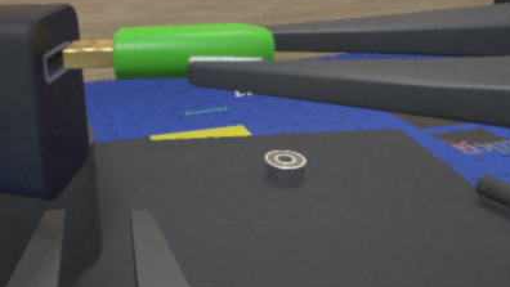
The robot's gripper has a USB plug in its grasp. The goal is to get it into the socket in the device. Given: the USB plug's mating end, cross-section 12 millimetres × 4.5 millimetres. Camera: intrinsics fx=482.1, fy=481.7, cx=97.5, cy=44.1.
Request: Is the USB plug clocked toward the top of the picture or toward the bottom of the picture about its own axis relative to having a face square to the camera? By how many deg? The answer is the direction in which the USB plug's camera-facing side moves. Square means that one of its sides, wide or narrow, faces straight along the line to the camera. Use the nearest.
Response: 11° down
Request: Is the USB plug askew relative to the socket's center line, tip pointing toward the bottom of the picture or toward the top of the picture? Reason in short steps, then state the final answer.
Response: Tip at (68, 54)
30 mm back along its center line: (195, 50)
If it were straight, that would be at (193, 57)
The difference has a component of 7.8 px toward the top of the picture
At about 4.45 px/mm, that's 7.8 / 4.45 = 1.8 mm
Its tail end leans asin(1.8 / 30) = 3° that way, so its tip points toward the bottom of the picture
Answer: down
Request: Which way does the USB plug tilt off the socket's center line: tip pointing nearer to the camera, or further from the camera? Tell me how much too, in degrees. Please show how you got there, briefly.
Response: If it were straight, the USB plug would be seen about 65° from end-on
It's seen about 77° from end-on
Its tail end leans 77 - 65 = 12° further from the camera, so its tip points nearer to the camera
Answer: 12° nearer
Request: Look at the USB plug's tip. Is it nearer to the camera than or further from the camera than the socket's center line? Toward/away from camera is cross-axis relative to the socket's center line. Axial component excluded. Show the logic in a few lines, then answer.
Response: Tip at (68, 54), socket at (58, 61)
Gap along the axis ≈ 4.1 mm
Pushed straight in, it lands at (53, 54)
Its miss has a component of 5.0 px nearer to the camera
Scale that way ≈ 1.8 px/mm
Offset = 5.0 / 1.8 = 2.8 mm
Answer: nearer
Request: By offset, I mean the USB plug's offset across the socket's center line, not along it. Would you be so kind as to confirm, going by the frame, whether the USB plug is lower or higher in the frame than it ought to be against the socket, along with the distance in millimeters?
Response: Higher, 1.8 mm
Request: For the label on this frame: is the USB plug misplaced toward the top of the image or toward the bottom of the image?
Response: Top
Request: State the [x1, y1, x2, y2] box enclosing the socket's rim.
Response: [45, 44, 69, 79]
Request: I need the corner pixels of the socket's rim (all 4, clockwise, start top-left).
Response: (45, 58), (67, 44), (69, 64), (47, 79)
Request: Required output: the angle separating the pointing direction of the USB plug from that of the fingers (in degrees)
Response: 8
